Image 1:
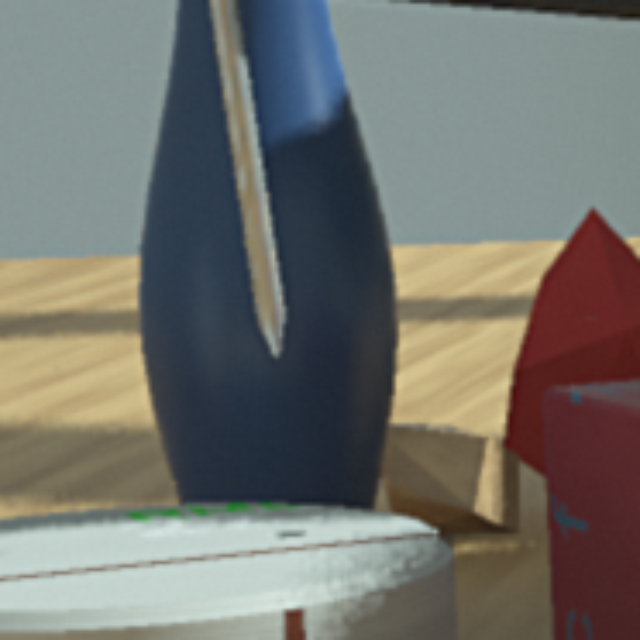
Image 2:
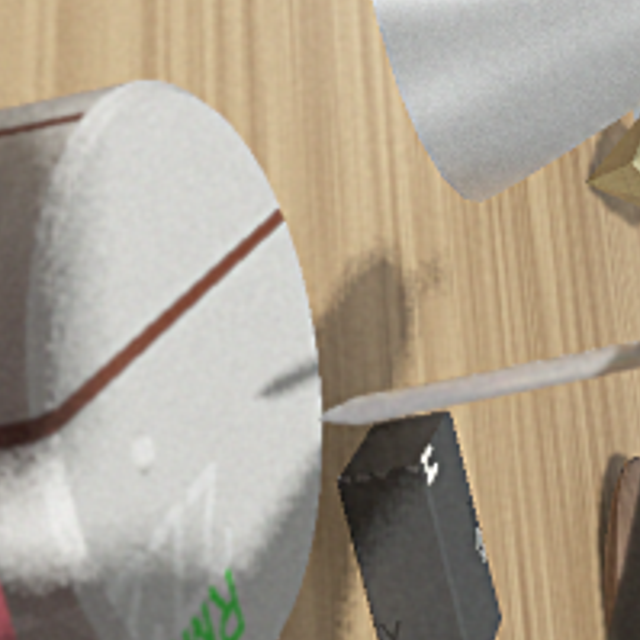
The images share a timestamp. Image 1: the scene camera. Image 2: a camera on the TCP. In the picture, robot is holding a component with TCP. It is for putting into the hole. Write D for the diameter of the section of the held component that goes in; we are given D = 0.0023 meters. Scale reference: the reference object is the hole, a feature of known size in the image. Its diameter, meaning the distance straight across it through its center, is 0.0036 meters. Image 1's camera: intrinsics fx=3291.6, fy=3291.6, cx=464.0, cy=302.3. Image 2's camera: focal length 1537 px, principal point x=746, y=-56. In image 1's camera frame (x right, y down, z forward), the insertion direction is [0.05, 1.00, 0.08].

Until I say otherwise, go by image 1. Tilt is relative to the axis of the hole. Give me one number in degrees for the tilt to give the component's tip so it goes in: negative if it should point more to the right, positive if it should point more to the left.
+6°
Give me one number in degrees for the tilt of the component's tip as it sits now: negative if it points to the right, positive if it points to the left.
-6°
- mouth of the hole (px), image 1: x=286, y=534
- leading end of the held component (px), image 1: x=277, y=355
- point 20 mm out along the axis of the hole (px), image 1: x=274, y=303
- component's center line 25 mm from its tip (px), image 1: x=233, y=67
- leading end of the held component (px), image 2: x=318, y=418
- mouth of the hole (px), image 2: x=143, y=452
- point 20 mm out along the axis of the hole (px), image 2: x=369, y=409
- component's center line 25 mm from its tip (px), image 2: x=610, y=360
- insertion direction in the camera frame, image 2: [-0.98, 0.20, 0.06]
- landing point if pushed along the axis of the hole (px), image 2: x=143, y=452
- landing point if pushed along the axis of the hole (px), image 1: x=286, y=534
